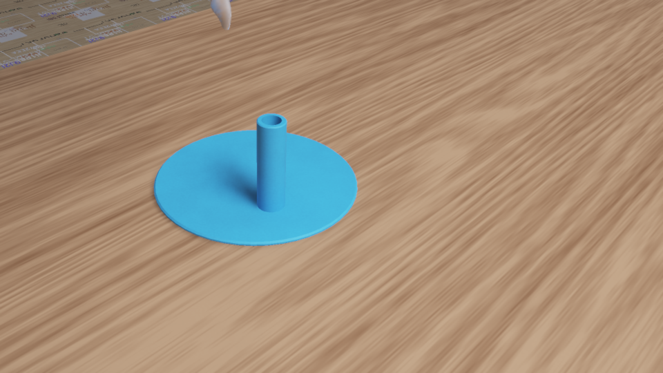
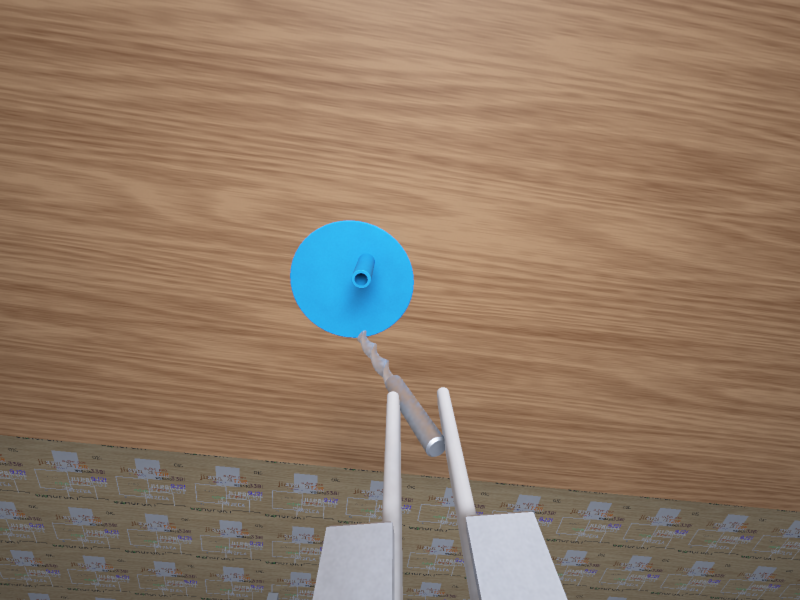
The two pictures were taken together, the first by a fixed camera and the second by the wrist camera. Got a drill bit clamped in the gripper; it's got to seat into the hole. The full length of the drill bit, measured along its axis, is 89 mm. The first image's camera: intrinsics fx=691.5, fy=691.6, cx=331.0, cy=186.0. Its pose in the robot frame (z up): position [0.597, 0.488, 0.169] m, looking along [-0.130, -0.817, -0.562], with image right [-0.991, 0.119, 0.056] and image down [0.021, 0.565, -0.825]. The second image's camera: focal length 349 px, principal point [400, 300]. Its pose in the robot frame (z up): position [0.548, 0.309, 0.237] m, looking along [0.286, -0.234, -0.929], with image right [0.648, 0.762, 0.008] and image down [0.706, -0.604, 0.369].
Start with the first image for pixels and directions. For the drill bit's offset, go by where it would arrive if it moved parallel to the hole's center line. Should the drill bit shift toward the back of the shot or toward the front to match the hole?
Toward the front
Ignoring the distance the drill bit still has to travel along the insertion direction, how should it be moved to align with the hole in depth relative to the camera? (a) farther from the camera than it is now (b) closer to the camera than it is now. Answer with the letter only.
b
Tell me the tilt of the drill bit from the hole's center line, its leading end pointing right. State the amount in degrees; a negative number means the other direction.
10
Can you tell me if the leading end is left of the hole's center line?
yes
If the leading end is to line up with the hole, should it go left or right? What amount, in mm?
17.0 mm right
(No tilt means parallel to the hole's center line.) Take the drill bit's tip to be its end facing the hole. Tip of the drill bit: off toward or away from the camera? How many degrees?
Away, 18°
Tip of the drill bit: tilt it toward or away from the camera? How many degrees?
Toward, 18°
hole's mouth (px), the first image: [271, 120]
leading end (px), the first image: [225, 24]
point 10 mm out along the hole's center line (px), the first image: [271, 97]
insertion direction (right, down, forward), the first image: [-0.06, 0.82, 0.56]
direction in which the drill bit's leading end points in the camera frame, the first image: [0.09, 0.60, 0.80]
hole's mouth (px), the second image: [361, 279]
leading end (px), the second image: [361, 335]
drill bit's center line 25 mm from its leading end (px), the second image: [375, 356]
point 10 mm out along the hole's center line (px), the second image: [359, 284]
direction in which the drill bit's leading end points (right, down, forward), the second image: [-0.35, -0.29, 0.89]
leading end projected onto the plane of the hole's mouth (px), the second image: [367, 309]
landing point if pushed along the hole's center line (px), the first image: [228, 107]
